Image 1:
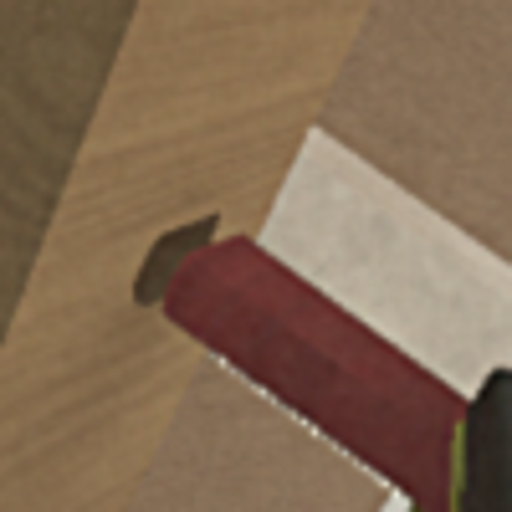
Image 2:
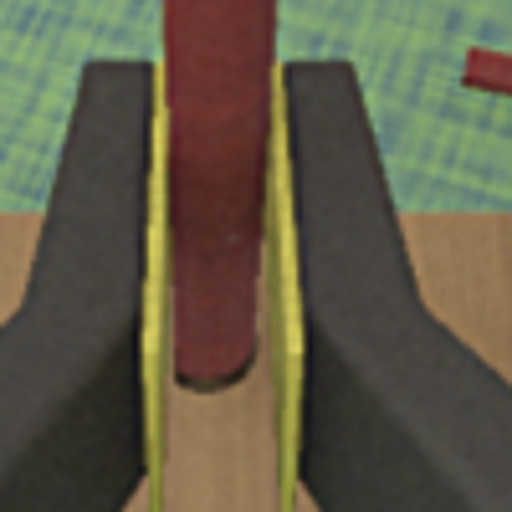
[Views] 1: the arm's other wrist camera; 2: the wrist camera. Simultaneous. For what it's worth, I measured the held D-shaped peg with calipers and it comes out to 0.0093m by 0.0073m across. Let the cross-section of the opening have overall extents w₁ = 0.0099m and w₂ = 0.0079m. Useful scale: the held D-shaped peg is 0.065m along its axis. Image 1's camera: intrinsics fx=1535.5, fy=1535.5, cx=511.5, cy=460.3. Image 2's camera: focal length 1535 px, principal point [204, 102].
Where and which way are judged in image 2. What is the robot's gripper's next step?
It's lined up and straight, so push it straight in.
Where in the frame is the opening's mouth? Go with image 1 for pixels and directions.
[176, 253]
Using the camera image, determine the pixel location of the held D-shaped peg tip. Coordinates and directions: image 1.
[203, 270]
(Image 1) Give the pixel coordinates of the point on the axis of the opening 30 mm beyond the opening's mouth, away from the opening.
[491, 486]
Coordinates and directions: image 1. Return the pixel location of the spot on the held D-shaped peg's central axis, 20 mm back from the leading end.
[410, 423]
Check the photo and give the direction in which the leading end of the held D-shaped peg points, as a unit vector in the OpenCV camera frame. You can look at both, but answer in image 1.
[-0.80, -0.59, 0.12]
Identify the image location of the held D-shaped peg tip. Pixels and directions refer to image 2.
[205, 330]
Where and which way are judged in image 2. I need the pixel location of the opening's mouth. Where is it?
[205, 343]
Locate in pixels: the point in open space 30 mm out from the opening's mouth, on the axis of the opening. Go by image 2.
[205, 191]
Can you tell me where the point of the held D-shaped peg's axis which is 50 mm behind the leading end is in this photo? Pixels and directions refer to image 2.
[205, 22]
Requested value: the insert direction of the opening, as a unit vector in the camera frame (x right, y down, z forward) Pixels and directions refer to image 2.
[0.00, 0.52, 0.85]
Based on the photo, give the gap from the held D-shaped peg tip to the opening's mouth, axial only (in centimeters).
0.2 cm
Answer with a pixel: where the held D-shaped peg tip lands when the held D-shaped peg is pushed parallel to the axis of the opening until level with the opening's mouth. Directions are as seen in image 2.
[205, 340]
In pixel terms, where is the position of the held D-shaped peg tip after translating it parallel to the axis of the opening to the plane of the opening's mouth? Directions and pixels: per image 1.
[179, 252]
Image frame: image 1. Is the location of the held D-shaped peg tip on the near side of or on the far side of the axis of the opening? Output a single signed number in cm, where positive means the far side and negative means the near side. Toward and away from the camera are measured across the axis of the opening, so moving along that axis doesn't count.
0.0
